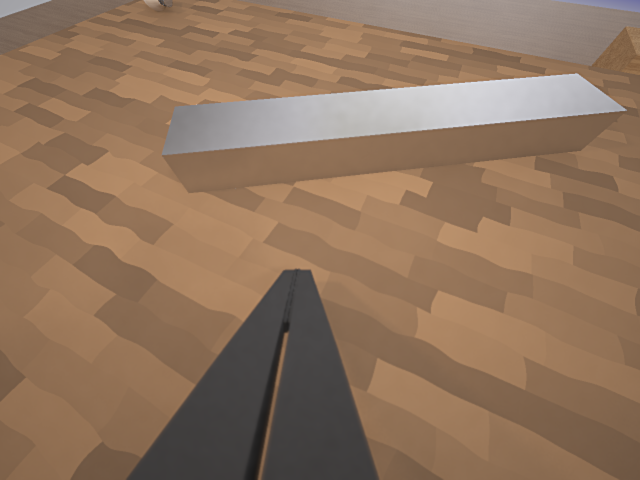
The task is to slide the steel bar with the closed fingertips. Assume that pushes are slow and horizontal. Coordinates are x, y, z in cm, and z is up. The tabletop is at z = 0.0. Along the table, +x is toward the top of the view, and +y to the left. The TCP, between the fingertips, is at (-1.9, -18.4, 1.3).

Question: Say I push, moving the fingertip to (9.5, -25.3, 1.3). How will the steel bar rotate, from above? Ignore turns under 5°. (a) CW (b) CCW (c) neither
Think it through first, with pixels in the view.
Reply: The push goes from (297, 272) to (404, 121).
In the view, it goes mostly up.
The center of mass is at (393, 130).
The push's line passes through the center of mass.
Pushing up, through the center of mass, slides it with almost no turn.
Answer: c
